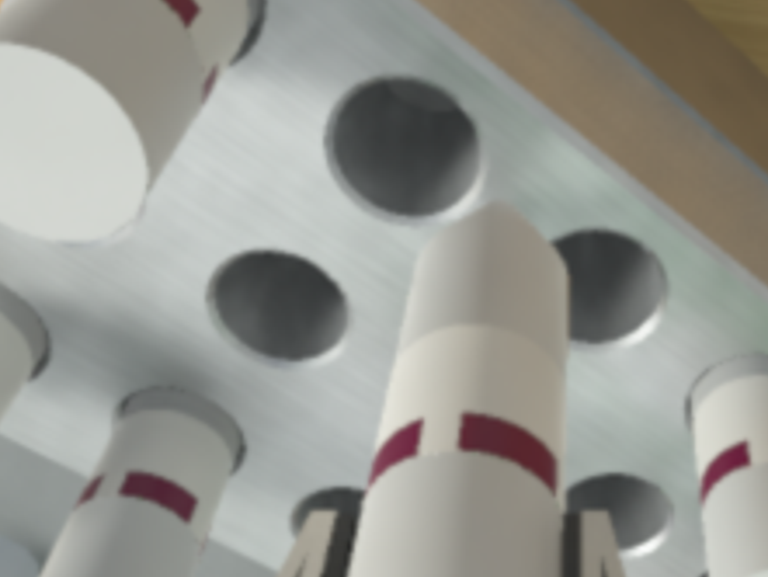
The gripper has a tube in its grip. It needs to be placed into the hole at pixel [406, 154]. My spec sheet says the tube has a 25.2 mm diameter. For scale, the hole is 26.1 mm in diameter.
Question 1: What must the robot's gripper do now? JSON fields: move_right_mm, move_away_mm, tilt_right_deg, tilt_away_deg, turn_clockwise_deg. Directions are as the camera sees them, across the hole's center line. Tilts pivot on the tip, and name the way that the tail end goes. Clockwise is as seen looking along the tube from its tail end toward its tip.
{"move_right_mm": -18.1, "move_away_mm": -4.7, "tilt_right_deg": 0, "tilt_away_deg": 0, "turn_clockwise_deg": 0}
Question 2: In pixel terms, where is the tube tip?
(499, 215)
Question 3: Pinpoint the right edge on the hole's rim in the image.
(479, 172)
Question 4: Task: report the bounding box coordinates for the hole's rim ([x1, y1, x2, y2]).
[331, 82, 480, 220]
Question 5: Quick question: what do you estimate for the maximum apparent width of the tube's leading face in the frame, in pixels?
35 px
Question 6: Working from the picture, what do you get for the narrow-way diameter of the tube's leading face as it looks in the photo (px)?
31 px
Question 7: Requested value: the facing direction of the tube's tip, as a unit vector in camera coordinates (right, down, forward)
[0.00, -0.68, 0.73]
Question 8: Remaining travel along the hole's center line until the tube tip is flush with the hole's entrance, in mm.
4.7 mm
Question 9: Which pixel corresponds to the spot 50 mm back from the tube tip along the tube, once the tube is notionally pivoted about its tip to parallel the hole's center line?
(477, 390)
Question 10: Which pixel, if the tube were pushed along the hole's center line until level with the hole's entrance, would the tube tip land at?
(501, 202)
